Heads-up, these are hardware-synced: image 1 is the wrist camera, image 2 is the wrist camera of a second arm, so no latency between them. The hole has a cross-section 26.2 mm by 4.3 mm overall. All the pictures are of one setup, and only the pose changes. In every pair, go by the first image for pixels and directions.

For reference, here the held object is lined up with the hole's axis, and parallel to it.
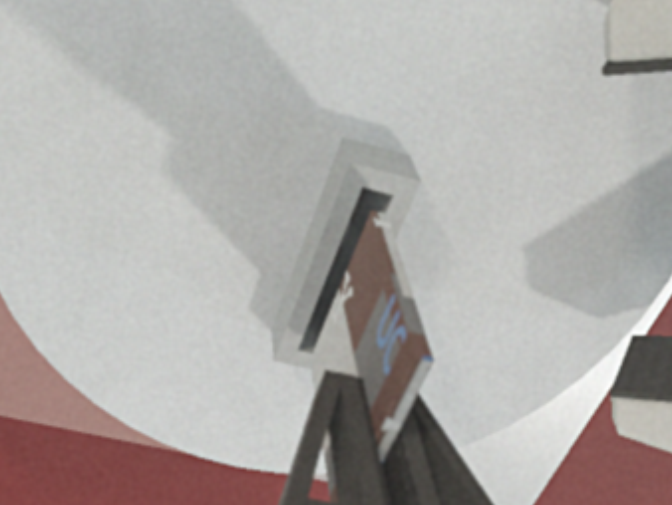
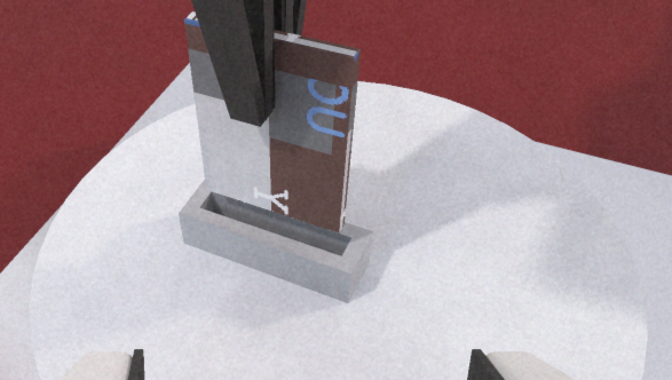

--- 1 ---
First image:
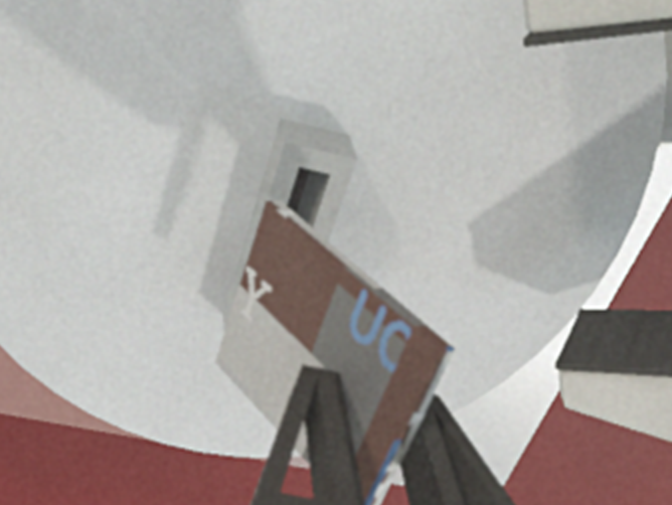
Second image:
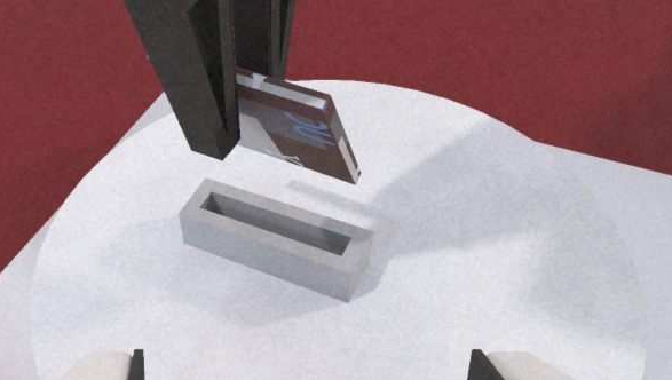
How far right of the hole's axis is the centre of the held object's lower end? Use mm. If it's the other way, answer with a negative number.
-5.8

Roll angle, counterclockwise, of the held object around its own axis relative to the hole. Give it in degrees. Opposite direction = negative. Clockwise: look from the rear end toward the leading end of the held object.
-2

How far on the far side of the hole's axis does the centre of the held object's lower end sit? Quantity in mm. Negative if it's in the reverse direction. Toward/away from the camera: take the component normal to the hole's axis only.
-2.2

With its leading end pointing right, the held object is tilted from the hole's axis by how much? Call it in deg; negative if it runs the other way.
-30
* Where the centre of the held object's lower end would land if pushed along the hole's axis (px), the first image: [242, 248]
